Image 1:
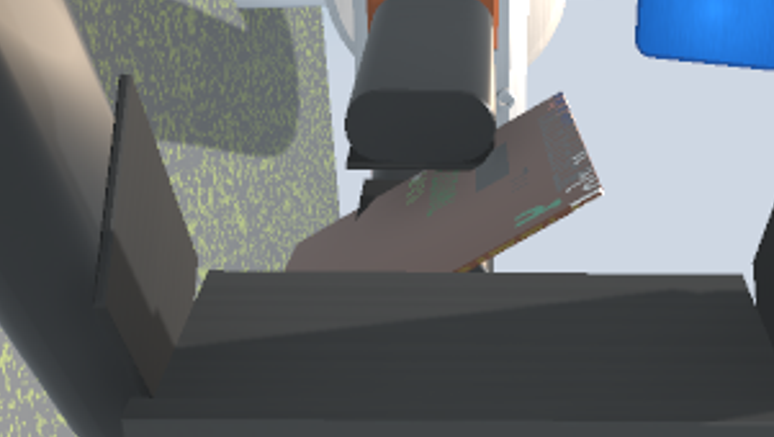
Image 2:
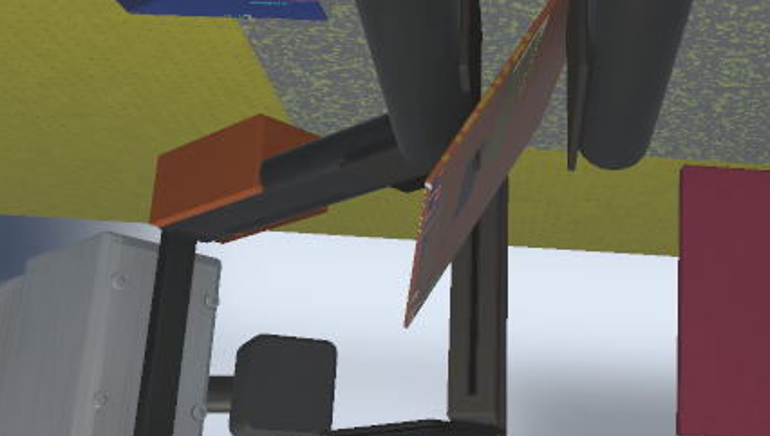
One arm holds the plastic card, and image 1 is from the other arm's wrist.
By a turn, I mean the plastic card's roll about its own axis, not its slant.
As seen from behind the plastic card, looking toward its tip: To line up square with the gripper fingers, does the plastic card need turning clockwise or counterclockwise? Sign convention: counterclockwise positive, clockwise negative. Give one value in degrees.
30

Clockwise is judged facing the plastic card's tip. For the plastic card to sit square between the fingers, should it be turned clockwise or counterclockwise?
Clockwise
